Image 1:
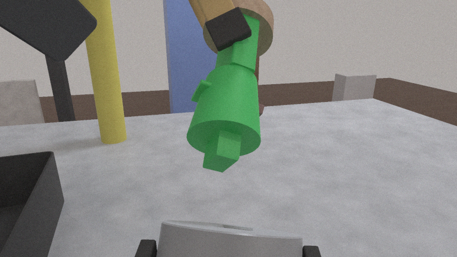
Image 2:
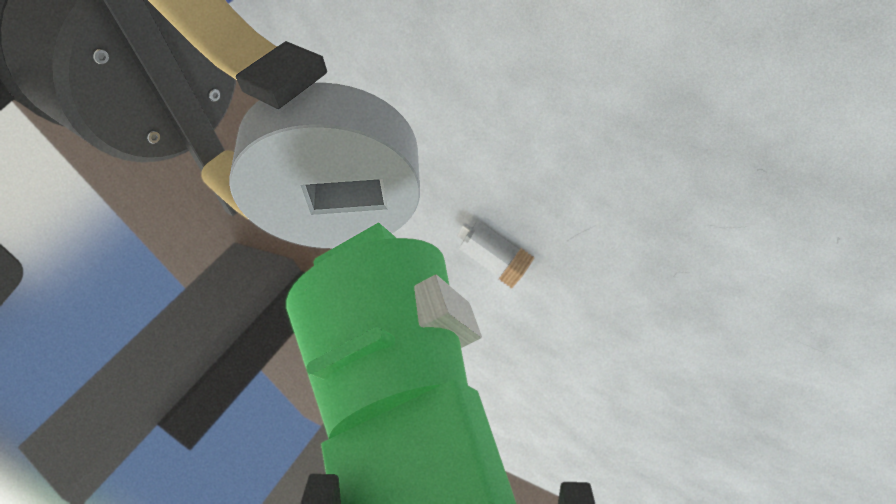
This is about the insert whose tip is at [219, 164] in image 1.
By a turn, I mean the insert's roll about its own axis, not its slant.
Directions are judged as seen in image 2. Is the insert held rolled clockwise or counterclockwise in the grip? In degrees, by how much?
counterclockwise, 27°
